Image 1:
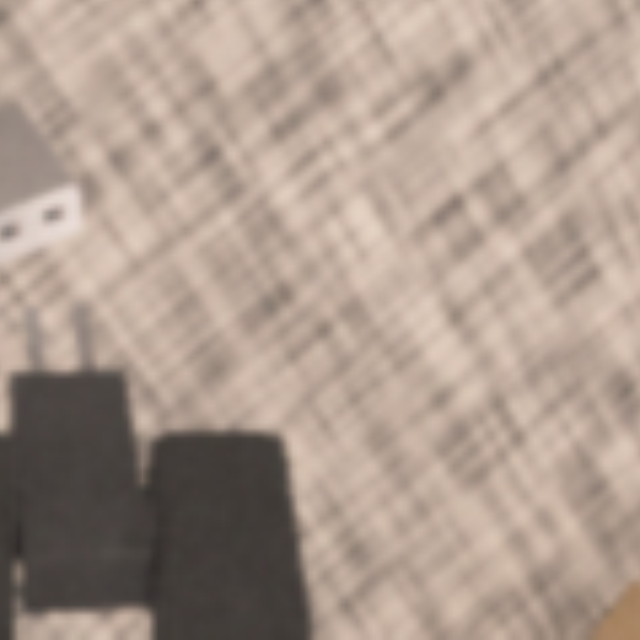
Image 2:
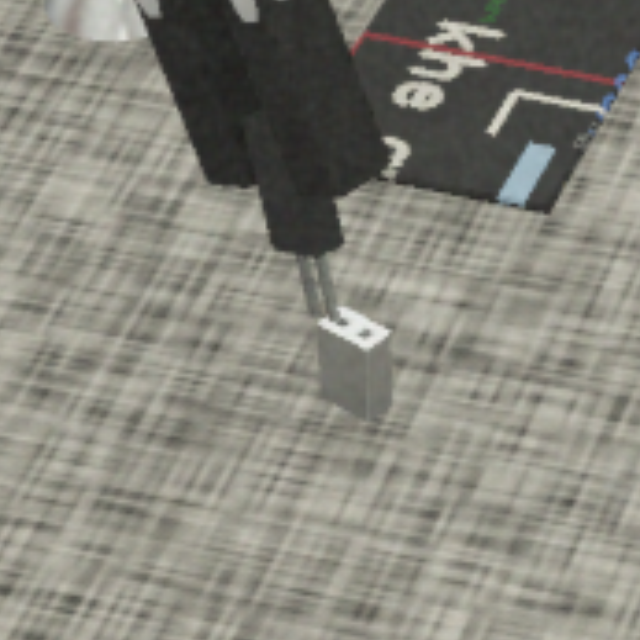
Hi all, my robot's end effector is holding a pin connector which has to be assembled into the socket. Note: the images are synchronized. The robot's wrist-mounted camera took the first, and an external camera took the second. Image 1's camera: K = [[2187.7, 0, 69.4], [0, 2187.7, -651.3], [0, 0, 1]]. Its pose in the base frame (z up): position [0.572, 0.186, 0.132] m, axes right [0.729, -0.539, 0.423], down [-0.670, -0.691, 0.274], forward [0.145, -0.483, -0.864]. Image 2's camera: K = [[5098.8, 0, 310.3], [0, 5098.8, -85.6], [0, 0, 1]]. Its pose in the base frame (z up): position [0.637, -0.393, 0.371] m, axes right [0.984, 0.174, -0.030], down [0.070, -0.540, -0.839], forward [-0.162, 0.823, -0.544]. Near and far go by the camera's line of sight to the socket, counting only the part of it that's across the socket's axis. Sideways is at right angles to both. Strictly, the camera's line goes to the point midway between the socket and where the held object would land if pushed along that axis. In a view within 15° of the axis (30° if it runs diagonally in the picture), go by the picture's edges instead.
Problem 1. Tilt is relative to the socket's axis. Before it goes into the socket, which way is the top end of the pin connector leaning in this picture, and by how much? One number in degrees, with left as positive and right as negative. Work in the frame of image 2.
11°
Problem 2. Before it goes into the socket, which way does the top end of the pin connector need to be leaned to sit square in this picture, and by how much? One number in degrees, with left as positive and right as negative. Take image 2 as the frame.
-11°
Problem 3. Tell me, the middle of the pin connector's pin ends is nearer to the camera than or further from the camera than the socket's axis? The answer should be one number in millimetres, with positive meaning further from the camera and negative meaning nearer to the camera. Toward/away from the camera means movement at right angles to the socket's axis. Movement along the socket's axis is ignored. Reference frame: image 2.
-3
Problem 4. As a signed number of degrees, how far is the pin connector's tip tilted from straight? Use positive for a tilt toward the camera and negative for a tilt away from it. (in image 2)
+18°
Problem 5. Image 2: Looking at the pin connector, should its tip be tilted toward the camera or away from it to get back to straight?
away
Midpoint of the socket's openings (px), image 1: [32, 225]
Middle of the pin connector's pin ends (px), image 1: [55, 311]
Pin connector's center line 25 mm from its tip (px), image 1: [88, 584]
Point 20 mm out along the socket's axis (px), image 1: [157, 416]
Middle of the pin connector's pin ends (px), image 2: [325, 317]
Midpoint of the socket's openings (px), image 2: [354, 327]
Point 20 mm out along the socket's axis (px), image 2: [349, 187]
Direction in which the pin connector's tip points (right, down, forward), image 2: [0.22, 0.94, 0.26]
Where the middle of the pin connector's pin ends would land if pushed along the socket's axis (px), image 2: [326, 344]
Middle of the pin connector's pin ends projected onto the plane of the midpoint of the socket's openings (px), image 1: [33, 276]
